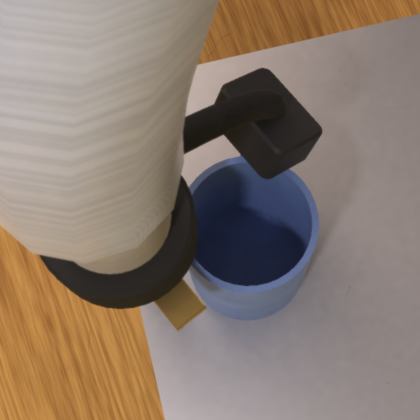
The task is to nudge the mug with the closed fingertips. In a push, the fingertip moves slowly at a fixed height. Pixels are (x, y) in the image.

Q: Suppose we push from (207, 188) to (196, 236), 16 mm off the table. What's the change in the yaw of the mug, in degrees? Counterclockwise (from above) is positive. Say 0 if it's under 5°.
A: 33
